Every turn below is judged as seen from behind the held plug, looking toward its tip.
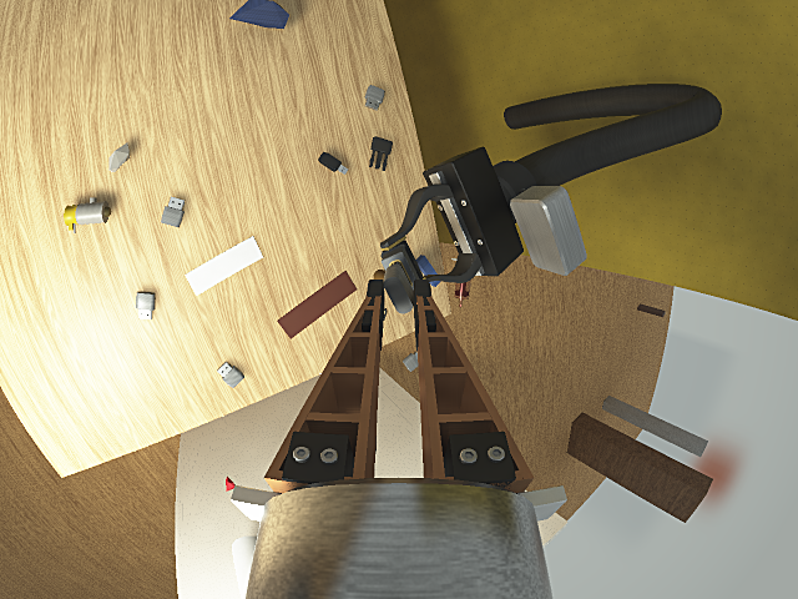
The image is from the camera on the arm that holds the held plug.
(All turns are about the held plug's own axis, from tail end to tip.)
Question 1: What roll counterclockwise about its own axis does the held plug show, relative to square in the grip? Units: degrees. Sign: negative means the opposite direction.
26
